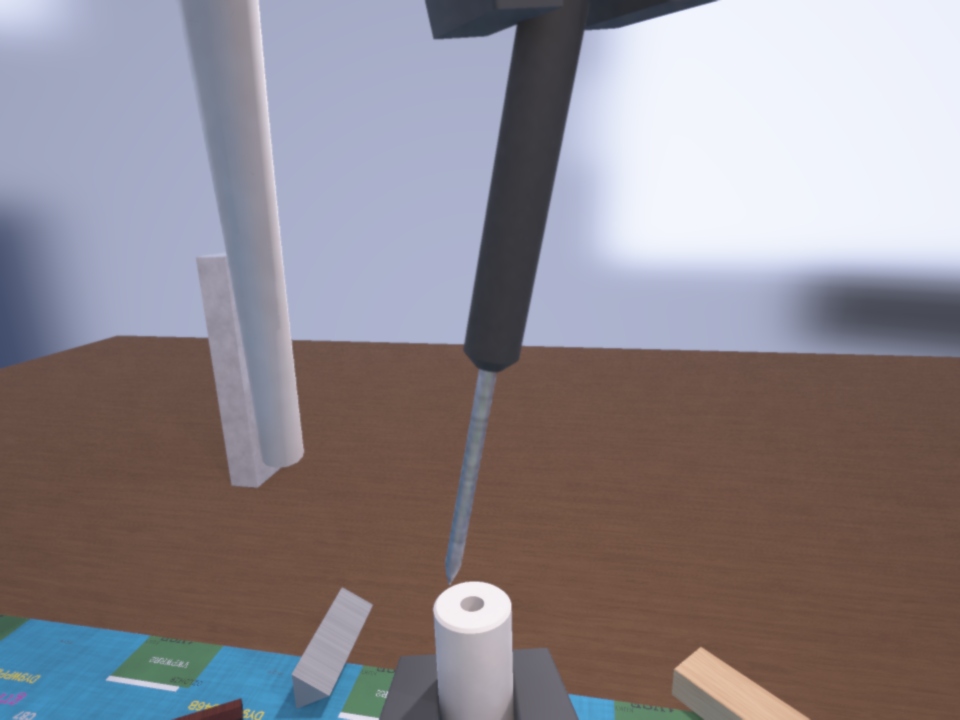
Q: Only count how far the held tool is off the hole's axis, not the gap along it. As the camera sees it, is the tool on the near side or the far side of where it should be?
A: the near side

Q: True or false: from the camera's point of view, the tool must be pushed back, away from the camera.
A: True

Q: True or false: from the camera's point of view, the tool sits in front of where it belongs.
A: True

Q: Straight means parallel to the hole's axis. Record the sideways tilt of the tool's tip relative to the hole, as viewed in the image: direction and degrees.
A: Left, 11°

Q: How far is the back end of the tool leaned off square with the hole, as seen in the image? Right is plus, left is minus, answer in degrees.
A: 11°

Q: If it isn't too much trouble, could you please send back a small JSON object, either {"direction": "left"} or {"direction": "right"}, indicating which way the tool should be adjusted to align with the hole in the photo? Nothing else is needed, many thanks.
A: {"direction": "right"}

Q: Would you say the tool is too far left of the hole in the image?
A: Yes

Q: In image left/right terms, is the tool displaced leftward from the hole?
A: Yes

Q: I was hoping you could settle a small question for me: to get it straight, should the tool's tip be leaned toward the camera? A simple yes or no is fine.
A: Yes

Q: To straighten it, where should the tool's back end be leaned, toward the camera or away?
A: It should be leaned away from the camera.
